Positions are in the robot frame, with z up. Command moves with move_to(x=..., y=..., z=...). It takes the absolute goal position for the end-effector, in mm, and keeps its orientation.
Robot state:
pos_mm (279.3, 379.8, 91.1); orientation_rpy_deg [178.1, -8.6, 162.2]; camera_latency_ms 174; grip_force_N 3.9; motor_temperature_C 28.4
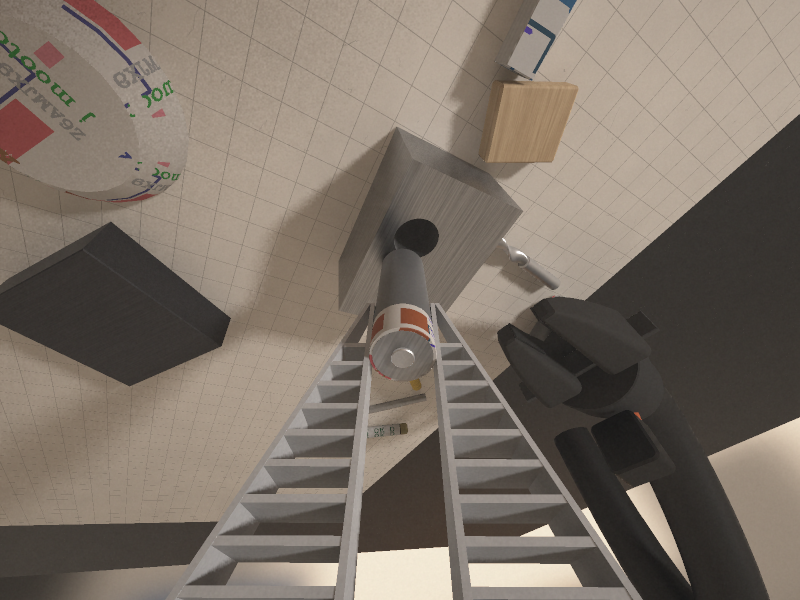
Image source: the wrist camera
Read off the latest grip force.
3.9 N
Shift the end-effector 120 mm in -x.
move_to(x=159.3, y=379.8, z=91.1)
